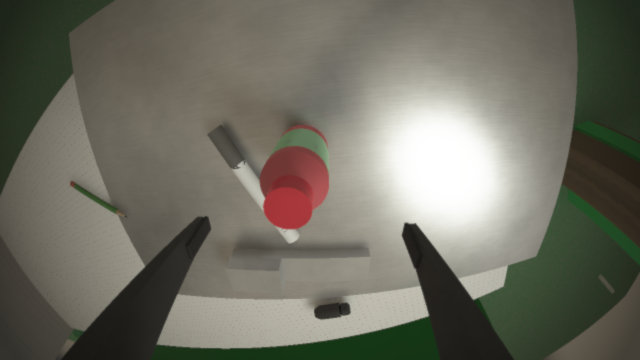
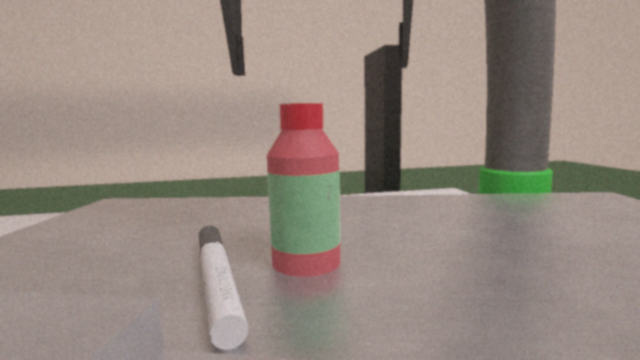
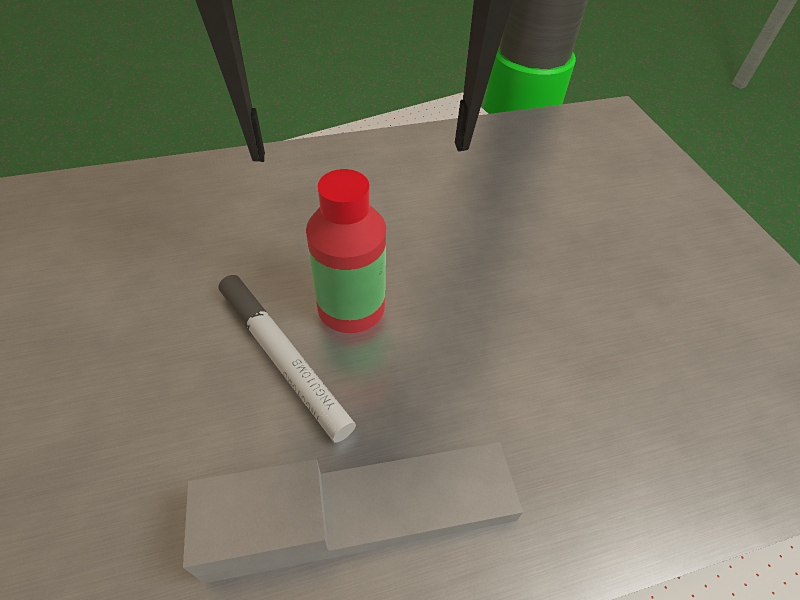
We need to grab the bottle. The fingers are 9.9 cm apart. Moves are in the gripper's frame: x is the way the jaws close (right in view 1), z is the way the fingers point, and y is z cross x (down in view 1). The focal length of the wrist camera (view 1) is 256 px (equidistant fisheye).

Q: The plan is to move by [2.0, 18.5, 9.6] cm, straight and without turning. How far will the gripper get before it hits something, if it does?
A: All the way
